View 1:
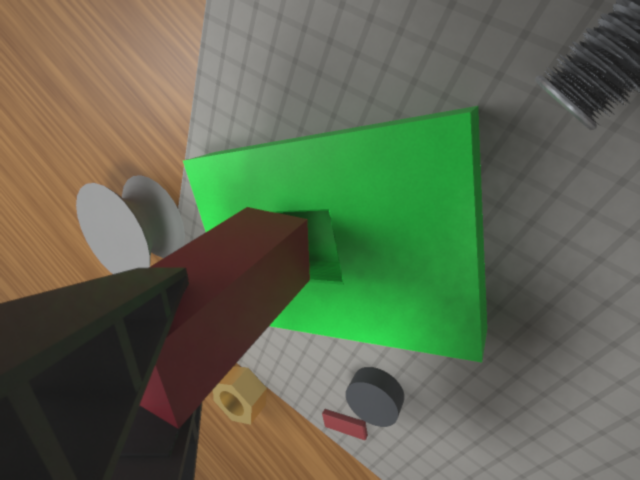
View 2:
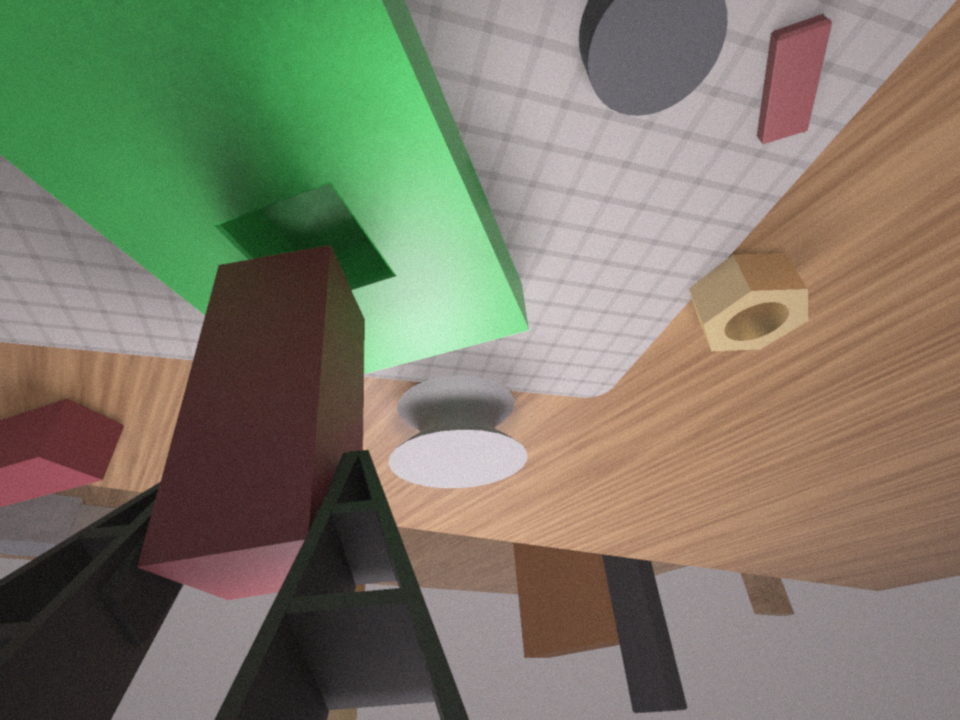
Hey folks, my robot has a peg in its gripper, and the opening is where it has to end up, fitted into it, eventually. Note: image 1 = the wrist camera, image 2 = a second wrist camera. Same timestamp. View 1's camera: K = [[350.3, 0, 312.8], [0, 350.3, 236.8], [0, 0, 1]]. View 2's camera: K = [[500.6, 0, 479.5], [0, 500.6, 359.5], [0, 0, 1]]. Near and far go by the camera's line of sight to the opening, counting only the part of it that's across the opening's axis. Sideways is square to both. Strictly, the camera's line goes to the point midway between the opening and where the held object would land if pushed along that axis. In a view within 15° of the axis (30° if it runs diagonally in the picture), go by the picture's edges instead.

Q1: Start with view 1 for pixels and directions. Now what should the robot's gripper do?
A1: Tilt the peg's tail end 3 deg toward the top of the picture and 2 deg nearer to the camera, pivoting on its tip. Turn it 13 deg anticlockwise, as seen from its tail end. Shift the peg 0.7 cm toward the bottom of the picture. Then push it straight in.
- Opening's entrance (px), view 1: x=302, y=247
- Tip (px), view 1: x=278, y=243
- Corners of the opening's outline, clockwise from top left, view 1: x=264, y=213, x=327, y=210, x=341, y=282, x=280, y=278
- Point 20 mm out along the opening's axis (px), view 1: x=274, y=269
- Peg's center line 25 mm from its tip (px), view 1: x=238, y=277
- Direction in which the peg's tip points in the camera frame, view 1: [0.47, -0.45, 0.76]
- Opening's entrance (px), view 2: x=311, y=252
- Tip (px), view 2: x=297, y=294
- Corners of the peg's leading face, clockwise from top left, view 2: x=218, y=264, x=330, y=245, x=365, y=319, x=270, y=335
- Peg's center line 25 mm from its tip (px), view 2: x=287, y=373
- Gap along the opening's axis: 0.9 cm
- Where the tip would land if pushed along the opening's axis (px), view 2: x=302, y=269
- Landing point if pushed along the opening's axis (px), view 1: x=290, y=235

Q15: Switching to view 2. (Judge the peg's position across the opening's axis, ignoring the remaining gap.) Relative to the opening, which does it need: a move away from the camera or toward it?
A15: toward

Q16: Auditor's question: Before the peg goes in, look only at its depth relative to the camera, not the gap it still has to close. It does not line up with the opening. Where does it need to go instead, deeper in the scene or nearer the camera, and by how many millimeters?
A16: Nearer the camera, 7 mm
